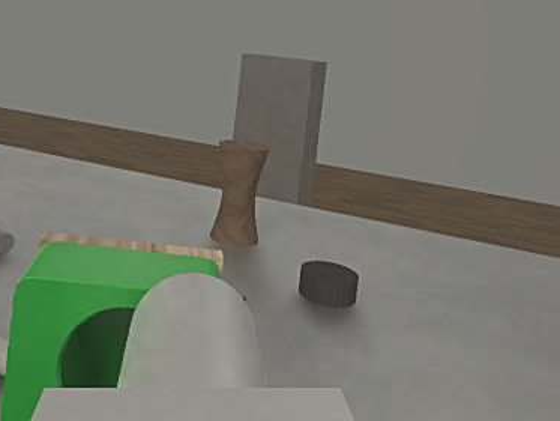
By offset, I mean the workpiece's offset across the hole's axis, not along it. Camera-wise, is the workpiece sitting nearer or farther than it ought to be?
nearer
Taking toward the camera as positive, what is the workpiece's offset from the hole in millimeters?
15 mm
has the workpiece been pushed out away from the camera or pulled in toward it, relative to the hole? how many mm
pulled in toward the camera, 15 mm
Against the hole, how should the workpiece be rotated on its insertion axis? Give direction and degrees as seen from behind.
Clockwise 6°
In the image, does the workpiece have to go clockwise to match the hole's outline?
Yes.
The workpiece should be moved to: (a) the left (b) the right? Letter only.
a
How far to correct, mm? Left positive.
20 mm
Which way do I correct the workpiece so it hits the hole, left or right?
left
